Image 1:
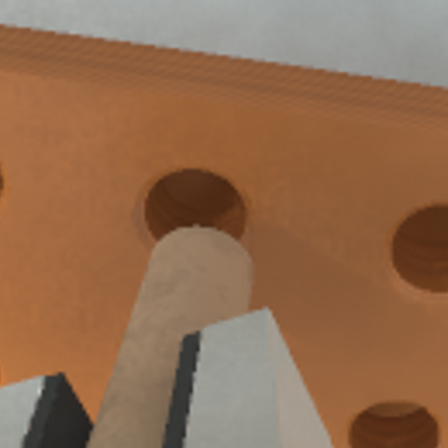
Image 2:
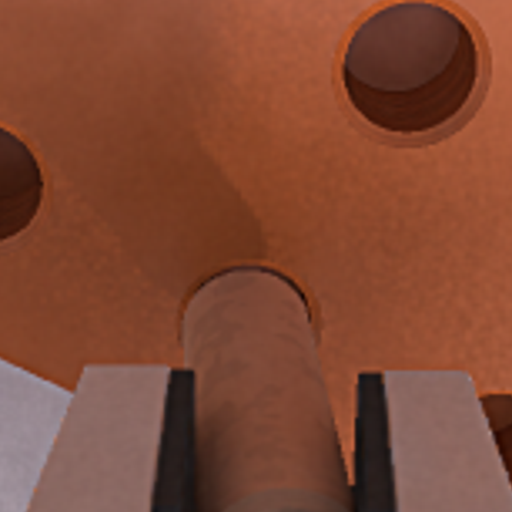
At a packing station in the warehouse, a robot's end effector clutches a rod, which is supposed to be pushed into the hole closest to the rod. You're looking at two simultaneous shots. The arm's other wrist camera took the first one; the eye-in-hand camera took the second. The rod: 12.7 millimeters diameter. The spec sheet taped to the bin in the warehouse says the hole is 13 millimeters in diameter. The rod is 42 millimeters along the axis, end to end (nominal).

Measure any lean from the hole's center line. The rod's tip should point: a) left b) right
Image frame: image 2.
b
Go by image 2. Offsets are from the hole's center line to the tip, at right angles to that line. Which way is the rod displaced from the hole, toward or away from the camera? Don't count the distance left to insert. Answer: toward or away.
toward
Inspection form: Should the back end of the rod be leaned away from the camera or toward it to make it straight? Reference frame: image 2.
The back end should be leaned 2° away from the camera.
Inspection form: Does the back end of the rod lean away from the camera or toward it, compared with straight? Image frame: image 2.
The back end leans 2° toward the camera.
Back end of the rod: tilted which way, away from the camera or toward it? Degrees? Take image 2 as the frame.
Toward the camera, 2°
